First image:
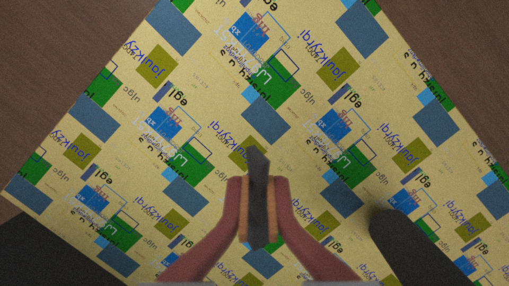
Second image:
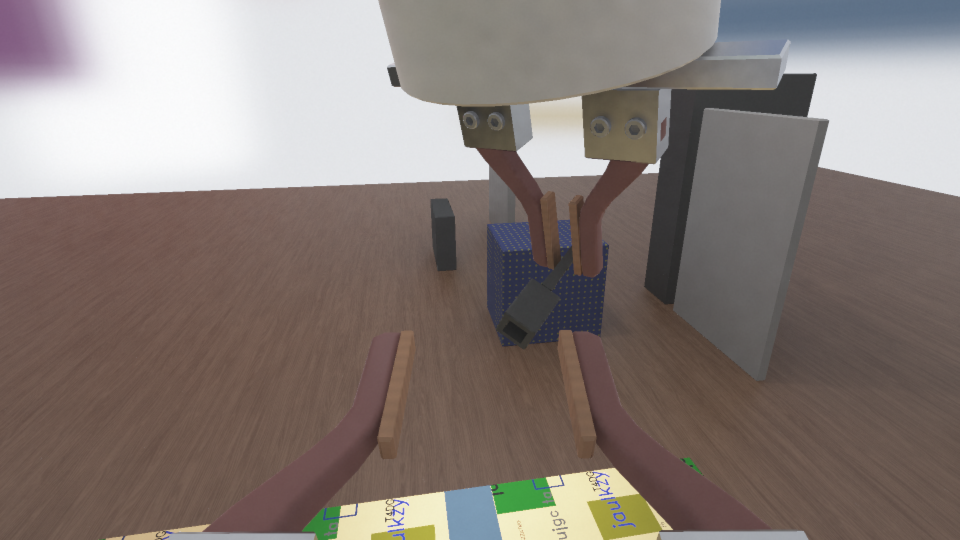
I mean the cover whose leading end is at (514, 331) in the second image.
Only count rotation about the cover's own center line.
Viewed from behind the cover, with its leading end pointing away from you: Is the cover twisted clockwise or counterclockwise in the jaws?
counterclockwise

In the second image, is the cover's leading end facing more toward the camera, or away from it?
toward
